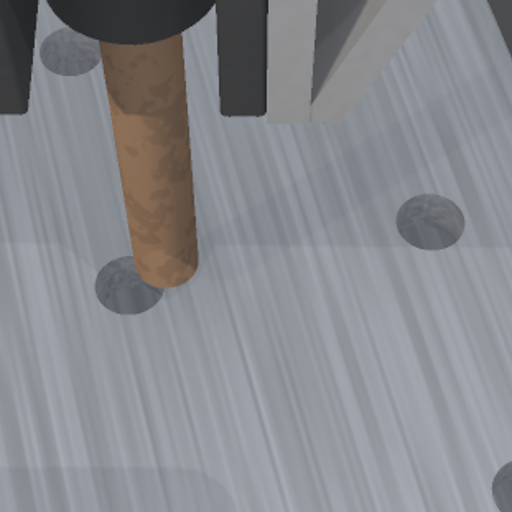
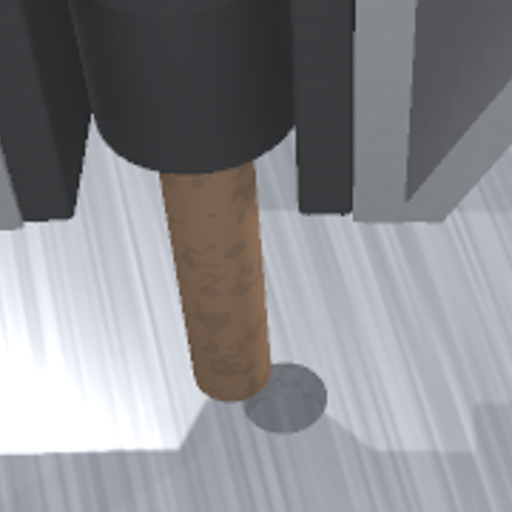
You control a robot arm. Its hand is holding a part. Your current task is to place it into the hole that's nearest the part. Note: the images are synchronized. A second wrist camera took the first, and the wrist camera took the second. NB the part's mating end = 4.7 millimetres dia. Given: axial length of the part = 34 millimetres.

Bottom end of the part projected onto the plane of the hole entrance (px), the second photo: (235, 396)
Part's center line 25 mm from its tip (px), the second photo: (195, 80)
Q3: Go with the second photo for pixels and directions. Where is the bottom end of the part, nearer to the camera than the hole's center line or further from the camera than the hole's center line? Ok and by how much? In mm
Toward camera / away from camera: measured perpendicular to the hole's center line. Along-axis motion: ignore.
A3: Further, 0.5 mm
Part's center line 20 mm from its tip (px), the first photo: (140, 33)
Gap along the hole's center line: 2.6 mm
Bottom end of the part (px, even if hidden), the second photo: (233, 373)
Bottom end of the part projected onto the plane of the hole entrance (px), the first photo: (169, 286)
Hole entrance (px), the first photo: (129, 285)
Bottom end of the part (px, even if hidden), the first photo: (166, 264)
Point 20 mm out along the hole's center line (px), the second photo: (269, 186)
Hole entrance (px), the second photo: (284, 397)
